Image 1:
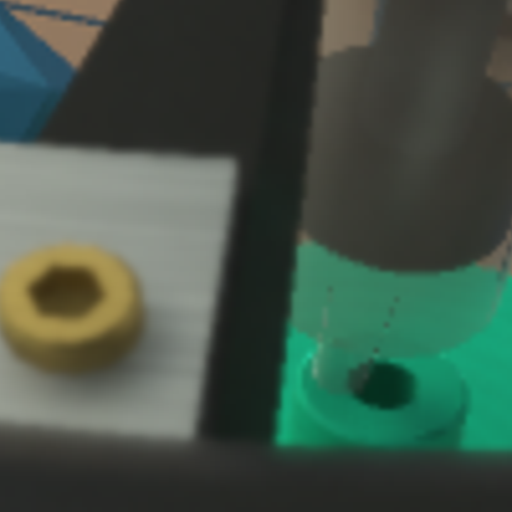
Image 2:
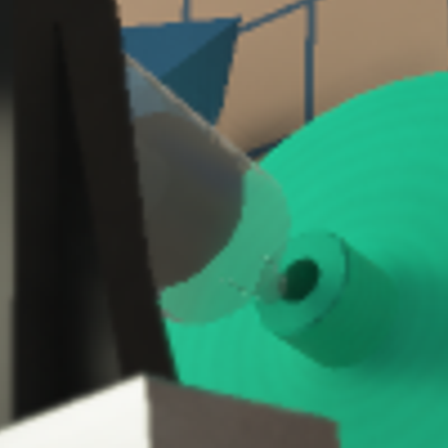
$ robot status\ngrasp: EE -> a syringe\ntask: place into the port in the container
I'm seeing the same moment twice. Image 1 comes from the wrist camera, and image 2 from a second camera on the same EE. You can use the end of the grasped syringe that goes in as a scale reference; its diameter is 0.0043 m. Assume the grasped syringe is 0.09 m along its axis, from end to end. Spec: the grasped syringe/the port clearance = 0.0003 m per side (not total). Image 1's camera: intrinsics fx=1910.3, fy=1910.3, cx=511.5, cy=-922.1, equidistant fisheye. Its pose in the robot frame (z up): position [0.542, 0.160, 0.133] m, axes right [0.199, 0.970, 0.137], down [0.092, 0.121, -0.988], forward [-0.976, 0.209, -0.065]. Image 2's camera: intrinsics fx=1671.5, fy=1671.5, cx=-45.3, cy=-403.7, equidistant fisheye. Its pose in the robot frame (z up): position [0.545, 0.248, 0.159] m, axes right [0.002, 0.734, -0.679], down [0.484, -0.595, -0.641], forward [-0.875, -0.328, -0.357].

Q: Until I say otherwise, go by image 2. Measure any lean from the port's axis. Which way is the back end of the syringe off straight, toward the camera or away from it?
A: Toward the camera, by 6°.
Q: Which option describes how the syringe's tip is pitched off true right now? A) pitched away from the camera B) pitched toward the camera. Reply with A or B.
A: A
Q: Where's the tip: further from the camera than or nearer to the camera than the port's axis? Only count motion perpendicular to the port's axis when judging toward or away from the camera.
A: Further
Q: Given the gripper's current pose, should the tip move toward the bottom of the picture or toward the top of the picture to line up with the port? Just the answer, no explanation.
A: Up
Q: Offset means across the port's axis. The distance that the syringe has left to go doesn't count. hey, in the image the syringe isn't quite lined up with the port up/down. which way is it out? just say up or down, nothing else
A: down
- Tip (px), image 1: (339, 376)
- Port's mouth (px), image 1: (382, 384)
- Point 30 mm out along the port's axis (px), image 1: (438, 26)
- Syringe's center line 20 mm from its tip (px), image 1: (400, 166)
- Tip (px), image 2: (272, 288)
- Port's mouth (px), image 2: (298, 280)
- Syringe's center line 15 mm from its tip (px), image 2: (190, 226)
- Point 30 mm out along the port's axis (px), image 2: (101, 136)
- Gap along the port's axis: 0.3 mm
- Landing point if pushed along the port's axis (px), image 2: (274, 289)
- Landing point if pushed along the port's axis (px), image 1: (338, 380)
